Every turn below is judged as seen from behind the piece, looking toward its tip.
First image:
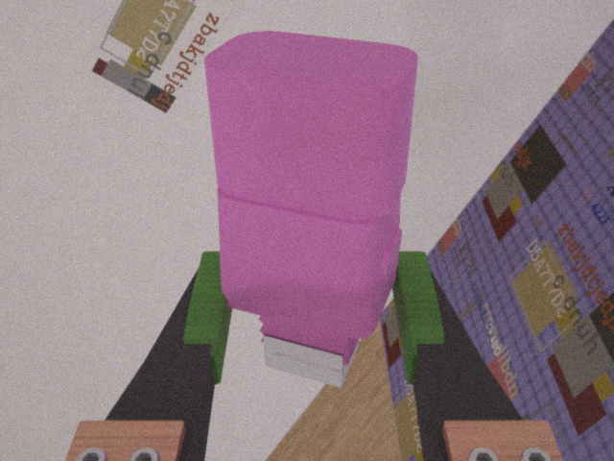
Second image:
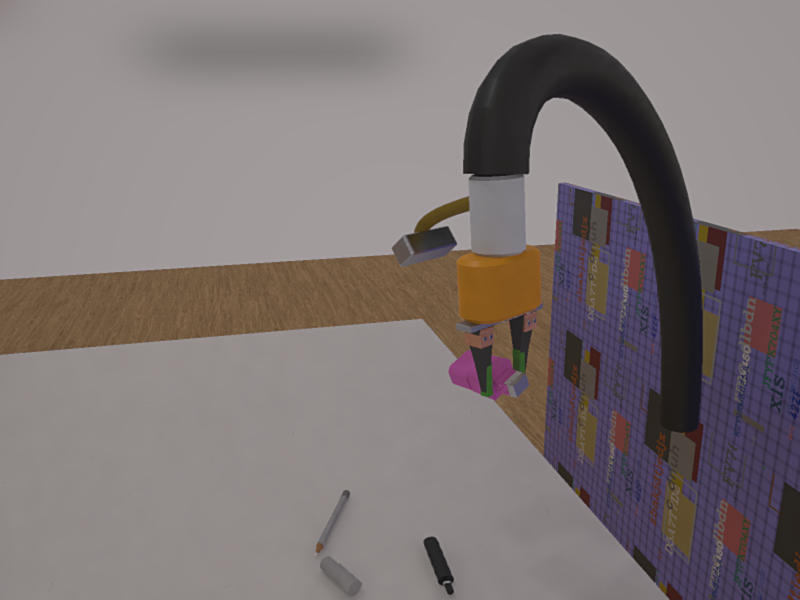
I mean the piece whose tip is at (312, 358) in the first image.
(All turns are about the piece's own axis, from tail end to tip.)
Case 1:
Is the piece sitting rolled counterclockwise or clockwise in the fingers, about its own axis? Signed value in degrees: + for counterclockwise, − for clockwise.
-20
